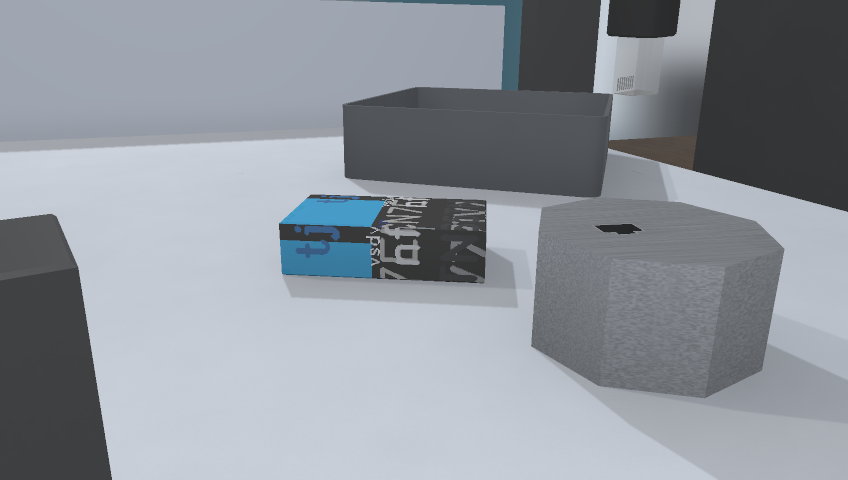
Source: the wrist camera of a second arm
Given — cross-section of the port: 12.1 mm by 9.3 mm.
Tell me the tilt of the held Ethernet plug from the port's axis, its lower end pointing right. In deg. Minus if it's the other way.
0

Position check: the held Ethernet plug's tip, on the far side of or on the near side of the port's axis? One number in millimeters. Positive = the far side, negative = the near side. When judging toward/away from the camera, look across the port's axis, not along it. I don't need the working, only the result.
0.4

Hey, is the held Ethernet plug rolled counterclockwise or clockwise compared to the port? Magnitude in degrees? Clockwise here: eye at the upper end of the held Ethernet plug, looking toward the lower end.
Counterclockwise, 29°

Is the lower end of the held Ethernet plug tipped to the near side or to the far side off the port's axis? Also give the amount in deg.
Far side, 4°

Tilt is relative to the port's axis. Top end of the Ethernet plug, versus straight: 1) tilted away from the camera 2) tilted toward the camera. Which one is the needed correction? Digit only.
1

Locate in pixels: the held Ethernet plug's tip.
(634, 92)

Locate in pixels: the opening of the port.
(618, 228)

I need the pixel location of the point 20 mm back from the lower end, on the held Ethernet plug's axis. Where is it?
(643, 16)

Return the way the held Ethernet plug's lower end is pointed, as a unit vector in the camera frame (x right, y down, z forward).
[0.01, 0.93, 0.35]

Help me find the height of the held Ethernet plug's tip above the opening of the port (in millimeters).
38.8 mm

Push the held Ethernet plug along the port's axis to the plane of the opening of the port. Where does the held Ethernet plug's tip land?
(620, 228)
